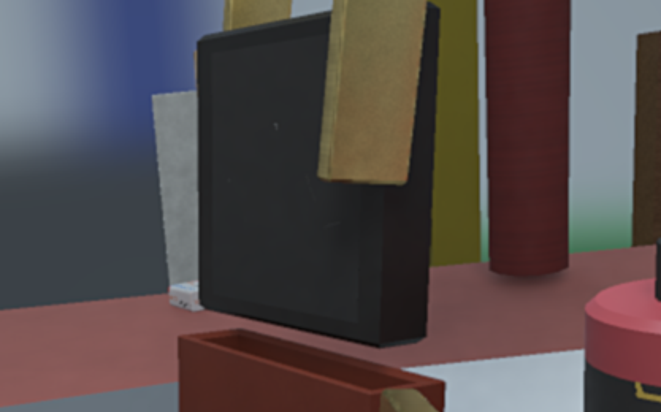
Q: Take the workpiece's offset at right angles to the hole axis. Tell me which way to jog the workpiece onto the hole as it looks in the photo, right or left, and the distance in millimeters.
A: Left, 1.0 millimeters

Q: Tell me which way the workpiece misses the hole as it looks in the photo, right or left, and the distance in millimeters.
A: Right, 1.0 millimeters

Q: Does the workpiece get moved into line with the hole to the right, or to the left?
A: left

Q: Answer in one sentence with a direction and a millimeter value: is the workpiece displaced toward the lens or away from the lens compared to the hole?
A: It is displaced 12.0 mm away from the lens.
